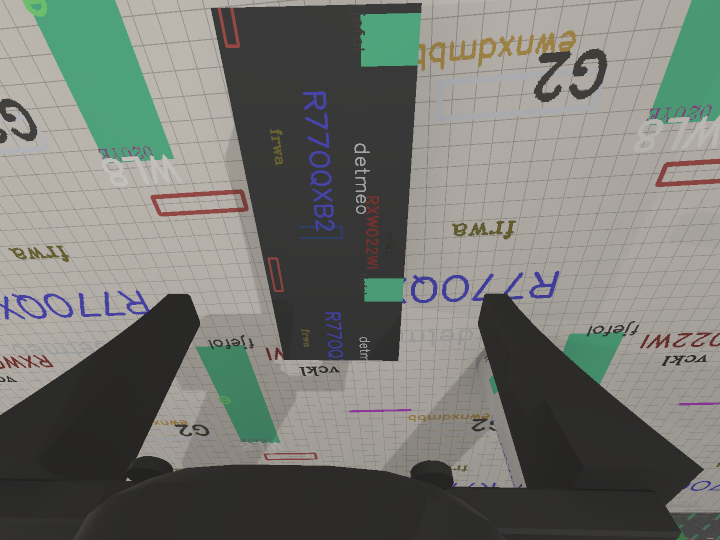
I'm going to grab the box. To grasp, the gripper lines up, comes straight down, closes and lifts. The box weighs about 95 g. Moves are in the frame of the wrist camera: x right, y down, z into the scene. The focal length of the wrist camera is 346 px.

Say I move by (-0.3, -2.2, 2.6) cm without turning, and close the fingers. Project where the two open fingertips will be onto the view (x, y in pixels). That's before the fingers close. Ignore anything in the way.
(221, 240) and (446, 238)

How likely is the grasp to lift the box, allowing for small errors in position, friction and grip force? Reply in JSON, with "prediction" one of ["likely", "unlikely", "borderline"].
{"prediction": "borderline"}
